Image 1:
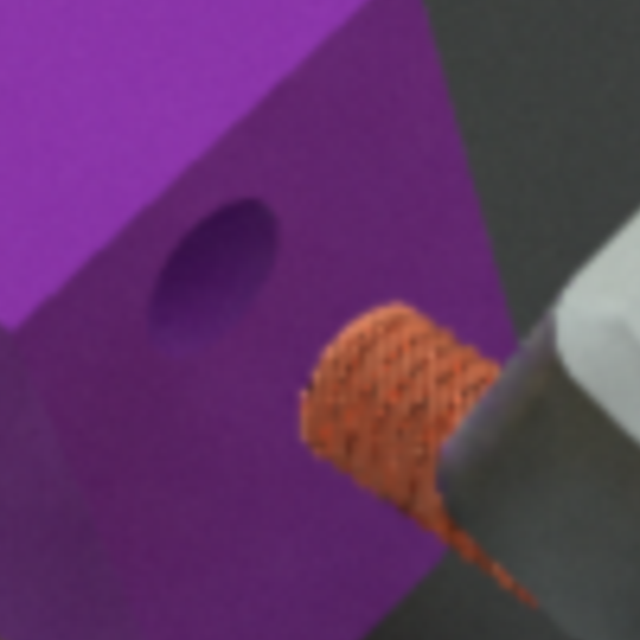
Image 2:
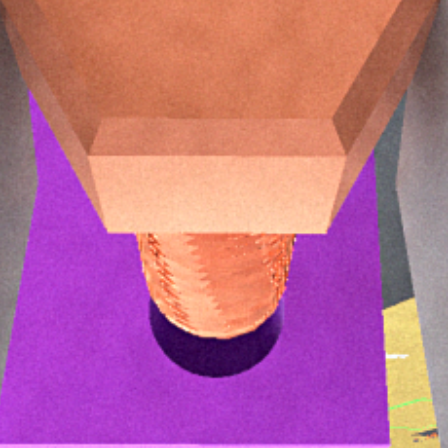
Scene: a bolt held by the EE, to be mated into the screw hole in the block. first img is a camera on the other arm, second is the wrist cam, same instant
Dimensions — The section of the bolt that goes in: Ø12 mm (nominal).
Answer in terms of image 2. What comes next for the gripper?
It's lined up and straight, so guide it straight in.
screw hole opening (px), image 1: x=213, y=278
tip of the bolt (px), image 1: x=358, y=376
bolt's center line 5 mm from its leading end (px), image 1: x=412, y=413
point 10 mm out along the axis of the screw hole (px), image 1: x=320, y=350
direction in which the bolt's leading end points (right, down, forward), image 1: [-0.80, -0.49, 0.34]
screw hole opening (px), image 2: x=216, y=308
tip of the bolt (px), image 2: x=216, y=267
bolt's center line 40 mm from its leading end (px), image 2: x=217, y=61
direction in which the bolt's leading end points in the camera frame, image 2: [0.00, 0.44, 0.90]
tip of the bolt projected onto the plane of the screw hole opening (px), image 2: x=216, y=307
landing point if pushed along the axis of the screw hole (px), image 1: x=214, y=278
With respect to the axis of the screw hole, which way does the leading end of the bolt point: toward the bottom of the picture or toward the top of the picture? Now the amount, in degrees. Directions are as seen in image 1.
0.0 degrees
